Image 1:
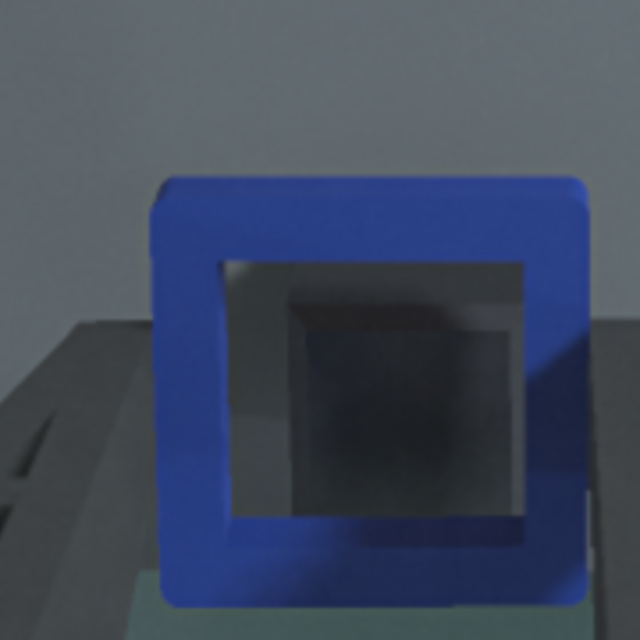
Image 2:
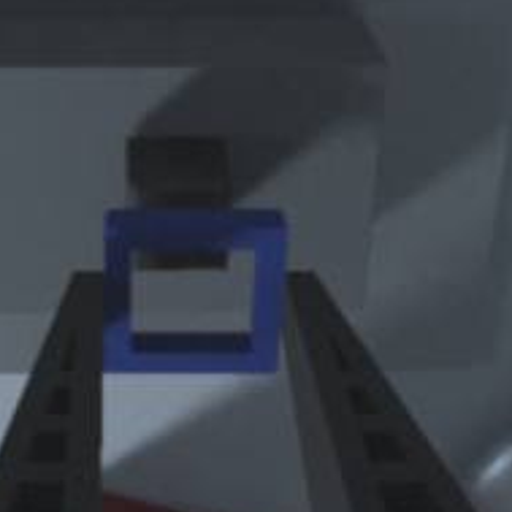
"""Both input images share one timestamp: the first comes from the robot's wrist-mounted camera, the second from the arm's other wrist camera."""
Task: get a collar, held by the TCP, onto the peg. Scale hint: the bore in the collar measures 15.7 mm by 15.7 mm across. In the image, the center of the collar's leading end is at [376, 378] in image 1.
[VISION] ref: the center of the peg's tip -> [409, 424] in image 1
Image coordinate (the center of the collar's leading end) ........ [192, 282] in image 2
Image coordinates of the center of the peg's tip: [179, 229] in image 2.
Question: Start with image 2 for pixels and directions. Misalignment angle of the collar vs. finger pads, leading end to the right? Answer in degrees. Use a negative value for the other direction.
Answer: 0
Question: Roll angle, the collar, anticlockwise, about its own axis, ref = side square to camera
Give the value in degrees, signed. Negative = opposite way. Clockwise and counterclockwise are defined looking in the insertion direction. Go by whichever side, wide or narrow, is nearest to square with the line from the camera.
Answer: -5
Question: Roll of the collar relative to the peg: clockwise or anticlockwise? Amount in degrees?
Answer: 0°
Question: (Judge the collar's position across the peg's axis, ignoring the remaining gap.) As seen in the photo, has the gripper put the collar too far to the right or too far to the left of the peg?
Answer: It has put it too far to the right.
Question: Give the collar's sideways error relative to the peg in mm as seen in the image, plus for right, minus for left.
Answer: +0.8 mm
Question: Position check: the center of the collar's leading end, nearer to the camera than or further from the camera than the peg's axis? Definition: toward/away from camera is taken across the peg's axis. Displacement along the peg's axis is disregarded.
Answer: Further
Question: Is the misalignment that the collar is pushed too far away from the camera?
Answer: Yes
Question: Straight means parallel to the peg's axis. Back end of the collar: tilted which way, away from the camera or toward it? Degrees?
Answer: Away from the camera, 4°
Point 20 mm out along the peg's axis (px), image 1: [390, 582]
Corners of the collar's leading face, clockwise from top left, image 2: [103, 207], [285, 207], [273, 352], [105, 352]
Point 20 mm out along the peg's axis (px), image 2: [188, 310]
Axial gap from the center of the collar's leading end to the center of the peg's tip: 5.3 mm
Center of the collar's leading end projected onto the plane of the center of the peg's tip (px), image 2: [189, 262]
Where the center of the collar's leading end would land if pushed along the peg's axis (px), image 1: [381, 341]
